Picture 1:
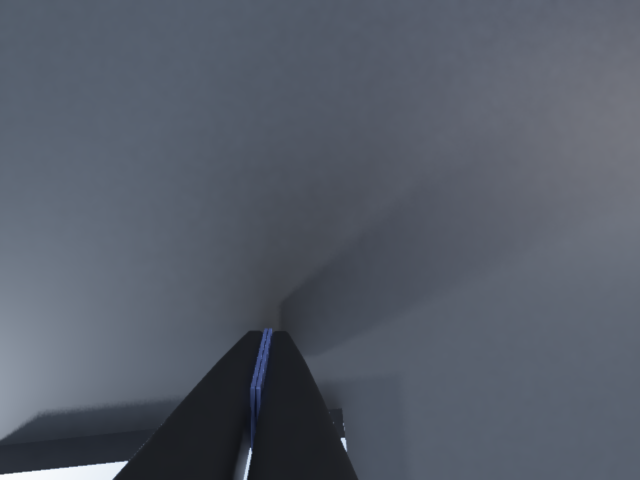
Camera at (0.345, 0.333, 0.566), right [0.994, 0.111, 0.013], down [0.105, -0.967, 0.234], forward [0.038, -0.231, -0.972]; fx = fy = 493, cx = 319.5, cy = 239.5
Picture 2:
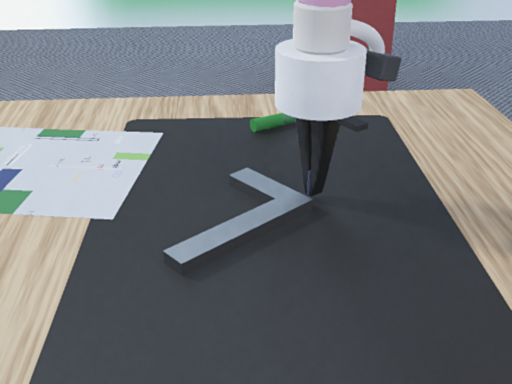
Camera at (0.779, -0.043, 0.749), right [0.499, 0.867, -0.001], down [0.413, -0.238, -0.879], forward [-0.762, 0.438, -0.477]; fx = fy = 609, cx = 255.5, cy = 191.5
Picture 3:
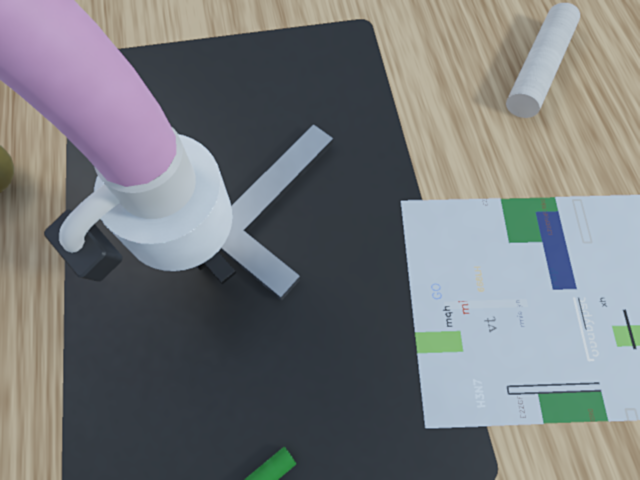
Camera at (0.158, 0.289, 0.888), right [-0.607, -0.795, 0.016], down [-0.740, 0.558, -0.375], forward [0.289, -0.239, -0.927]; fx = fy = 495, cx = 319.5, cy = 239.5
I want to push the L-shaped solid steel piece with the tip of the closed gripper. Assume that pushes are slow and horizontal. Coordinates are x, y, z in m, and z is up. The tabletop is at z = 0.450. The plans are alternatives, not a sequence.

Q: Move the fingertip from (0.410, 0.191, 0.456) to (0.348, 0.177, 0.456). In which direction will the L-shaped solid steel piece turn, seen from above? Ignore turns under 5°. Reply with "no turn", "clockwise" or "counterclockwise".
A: clockwise

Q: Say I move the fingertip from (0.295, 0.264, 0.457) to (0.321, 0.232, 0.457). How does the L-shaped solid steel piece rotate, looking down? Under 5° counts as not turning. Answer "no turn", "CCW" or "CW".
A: no turn

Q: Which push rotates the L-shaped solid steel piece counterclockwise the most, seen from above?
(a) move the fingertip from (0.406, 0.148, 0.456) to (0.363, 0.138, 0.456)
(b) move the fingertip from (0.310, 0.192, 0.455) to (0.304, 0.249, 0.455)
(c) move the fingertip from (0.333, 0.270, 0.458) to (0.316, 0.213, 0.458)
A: (c)

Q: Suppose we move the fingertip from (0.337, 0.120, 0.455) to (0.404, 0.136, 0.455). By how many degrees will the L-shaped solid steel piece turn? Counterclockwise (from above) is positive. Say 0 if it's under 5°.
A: 25
